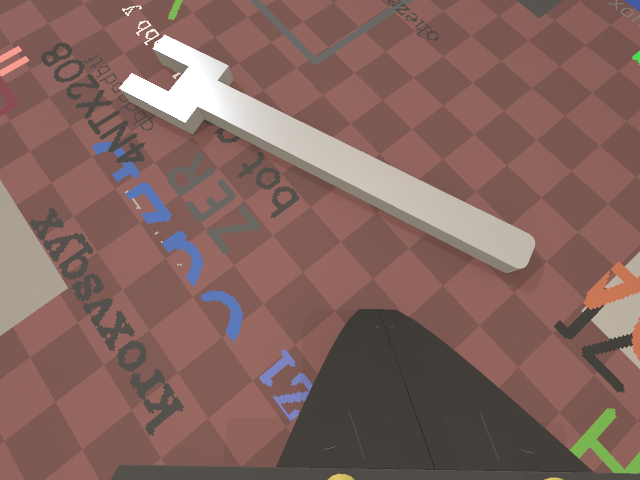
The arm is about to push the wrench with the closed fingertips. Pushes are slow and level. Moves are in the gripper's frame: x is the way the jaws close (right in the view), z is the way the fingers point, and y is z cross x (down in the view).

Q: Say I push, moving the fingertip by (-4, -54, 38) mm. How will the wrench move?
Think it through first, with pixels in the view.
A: The push goes from (376, 317) to (362, 155).
In the view, it goes mostly up.
The center of mass is at (303, 146).
The push's line passes right of the center of mass.
Pushing up, right of the center of mass, turns it counterclockwise.
Answer: It slides, and turns counterclockwise by about 15° (seen from above).

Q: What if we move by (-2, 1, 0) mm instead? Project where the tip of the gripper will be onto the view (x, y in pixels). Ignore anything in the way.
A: (370, 321)

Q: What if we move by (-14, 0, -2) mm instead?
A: (338, 318)

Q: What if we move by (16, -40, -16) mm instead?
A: (452, 226)
